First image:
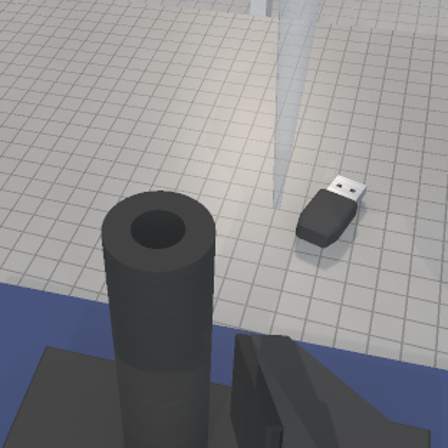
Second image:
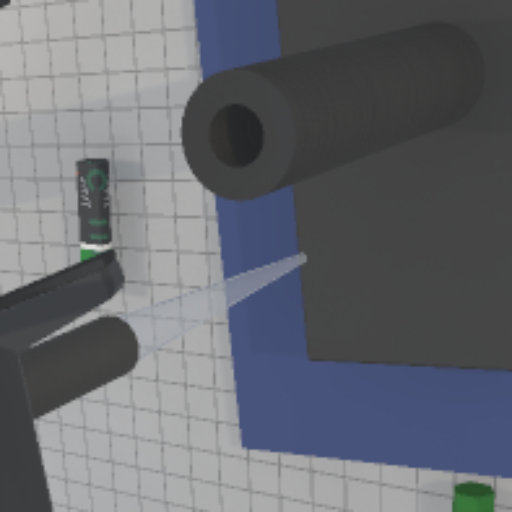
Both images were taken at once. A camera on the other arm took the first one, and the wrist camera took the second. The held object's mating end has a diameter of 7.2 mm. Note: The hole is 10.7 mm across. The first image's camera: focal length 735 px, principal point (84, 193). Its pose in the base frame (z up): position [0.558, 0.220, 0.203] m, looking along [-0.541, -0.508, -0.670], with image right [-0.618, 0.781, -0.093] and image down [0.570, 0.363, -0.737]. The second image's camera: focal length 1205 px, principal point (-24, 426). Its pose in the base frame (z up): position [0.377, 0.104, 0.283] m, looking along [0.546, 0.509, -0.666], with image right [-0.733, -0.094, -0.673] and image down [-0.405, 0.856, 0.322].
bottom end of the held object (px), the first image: (276, 207)
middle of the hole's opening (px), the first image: (157, 228)
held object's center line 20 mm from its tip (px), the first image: (285, 125)
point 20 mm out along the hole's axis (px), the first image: (154, 148)
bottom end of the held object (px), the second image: (303, 257)
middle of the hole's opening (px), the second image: (235, 136)
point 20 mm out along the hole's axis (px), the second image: (169, 156)
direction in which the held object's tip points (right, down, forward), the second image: [0.67, -0.32, 0.67]
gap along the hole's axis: 0.2 mm
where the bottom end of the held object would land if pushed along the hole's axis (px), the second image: (303, 257)
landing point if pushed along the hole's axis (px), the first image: (276, 207)
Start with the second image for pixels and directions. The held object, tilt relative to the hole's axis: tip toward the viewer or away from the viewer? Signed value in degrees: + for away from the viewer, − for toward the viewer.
0
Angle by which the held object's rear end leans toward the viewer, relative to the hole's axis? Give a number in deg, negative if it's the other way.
0
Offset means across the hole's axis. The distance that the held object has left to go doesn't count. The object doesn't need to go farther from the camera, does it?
Yes, it does.
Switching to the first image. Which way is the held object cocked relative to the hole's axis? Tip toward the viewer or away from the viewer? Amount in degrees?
0 degrees
